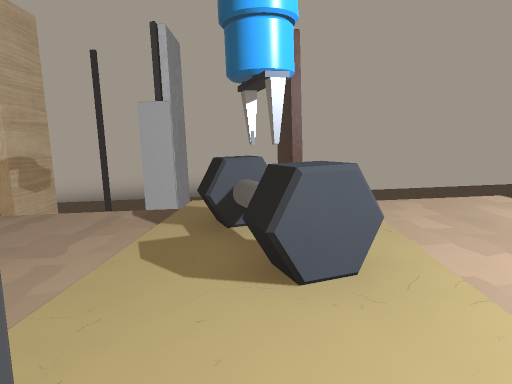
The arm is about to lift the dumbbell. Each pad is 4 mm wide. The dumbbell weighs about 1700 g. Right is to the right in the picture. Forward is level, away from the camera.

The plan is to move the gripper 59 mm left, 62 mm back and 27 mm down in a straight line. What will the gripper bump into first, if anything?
The dumbbell
